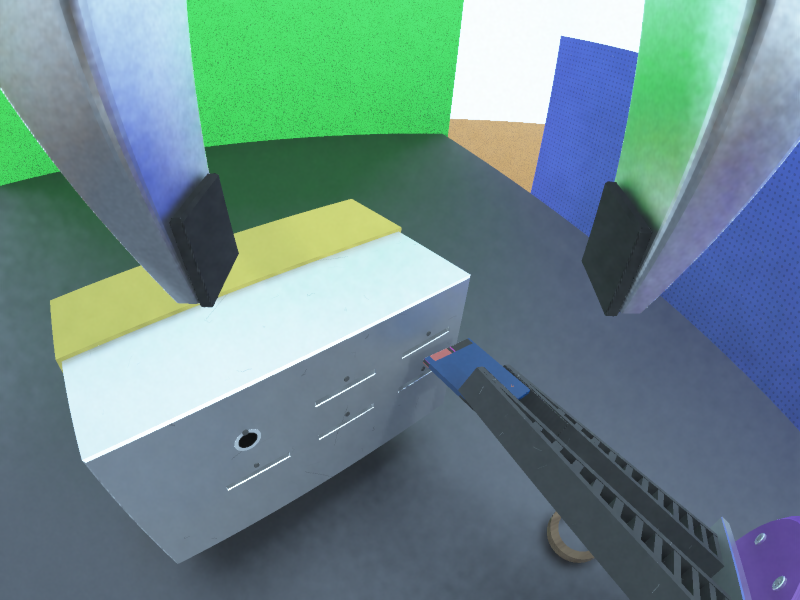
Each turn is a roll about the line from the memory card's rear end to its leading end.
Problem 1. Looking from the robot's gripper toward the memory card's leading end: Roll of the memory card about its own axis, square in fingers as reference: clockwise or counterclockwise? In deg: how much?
25.9 degrees counterclockwise

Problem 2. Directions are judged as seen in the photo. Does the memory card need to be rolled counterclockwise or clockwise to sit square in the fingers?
Clockwise
